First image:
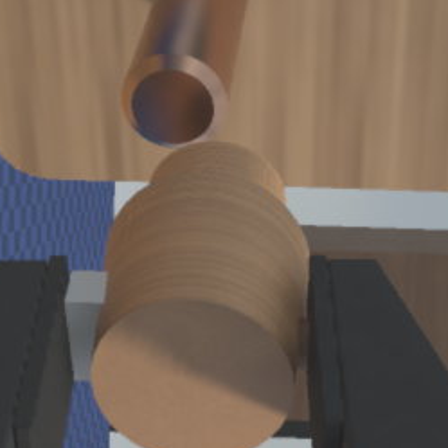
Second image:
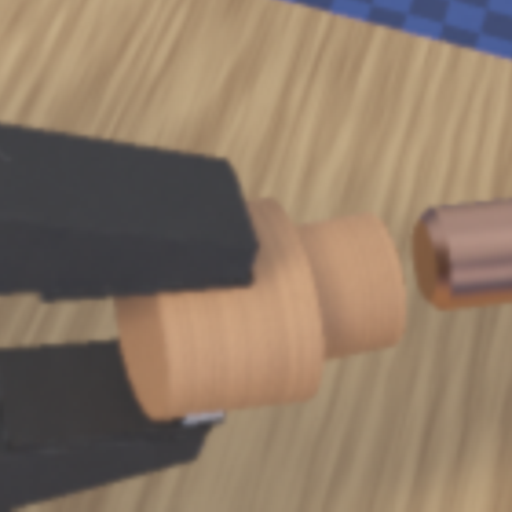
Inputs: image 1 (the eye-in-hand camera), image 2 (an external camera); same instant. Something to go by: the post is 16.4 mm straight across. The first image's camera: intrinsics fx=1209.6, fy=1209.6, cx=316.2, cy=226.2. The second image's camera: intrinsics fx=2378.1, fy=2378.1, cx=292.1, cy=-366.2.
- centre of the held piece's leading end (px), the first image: x=217, y=197
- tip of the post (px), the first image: x=172, y=107
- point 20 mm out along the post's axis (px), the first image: x=154, y=173
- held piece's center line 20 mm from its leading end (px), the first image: x=205, y=285
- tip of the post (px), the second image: x=423, y=260
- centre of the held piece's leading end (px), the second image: x=380, y=279
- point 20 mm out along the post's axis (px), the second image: x=303, y=273
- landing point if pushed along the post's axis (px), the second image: x=447, y=271
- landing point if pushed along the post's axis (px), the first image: x=223, y=160
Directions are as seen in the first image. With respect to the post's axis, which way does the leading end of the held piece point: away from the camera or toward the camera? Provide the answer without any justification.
toward
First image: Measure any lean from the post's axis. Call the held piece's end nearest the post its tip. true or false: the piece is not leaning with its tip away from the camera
true
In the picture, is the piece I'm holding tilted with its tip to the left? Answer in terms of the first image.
Yes
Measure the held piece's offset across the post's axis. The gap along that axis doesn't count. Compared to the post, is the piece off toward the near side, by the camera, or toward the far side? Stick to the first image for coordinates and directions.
Toward the far side, 7.1 mm.
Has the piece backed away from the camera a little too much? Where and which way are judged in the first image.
Yes
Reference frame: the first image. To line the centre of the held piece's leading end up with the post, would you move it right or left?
left
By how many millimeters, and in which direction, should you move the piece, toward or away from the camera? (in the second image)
11.6 mm away from the camera
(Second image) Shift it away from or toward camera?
Away
